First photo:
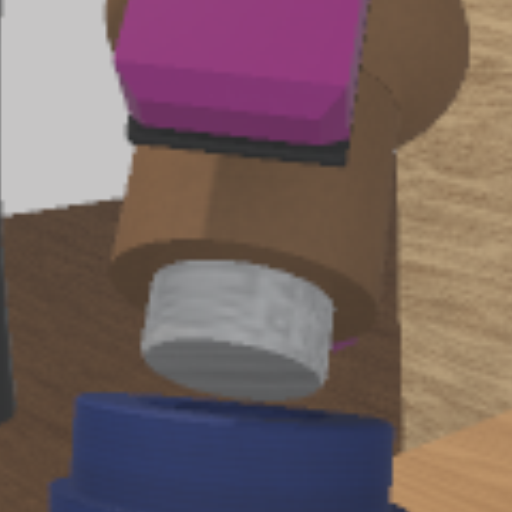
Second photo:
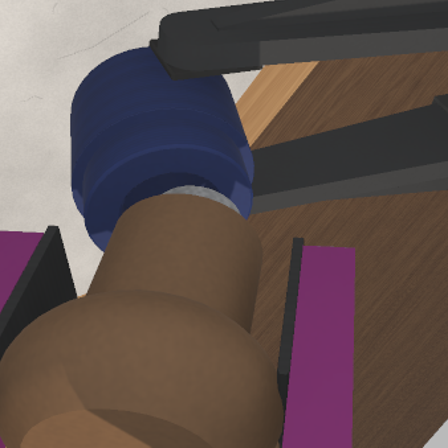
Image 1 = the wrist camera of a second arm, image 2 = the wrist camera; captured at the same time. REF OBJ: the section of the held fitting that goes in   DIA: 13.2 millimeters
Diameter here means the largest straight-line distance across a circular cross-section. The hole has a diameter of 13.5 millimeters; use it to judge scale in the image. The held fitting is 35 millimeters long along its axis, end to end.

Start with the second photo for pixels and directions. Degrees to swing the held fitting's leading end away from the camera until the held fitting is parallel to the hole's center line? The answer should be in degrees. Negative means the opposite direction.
-2
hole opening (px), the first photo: [234, 409]
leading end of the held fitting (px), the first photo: [232, 372]
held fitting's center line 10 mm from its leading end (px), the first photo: [251, 242]
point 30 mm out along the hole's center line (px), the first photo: [270, 3]
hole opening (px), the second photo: [172, 211]
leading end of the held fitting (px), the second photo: [197, 220]
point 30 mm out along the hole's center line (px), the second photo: [205, 401]
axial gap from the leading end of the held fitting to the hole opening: 2.8 mm
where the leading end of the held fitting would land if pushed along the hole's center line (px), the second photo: [194, 206]
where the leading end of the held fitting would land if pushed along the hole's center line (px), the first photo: [230, 411]
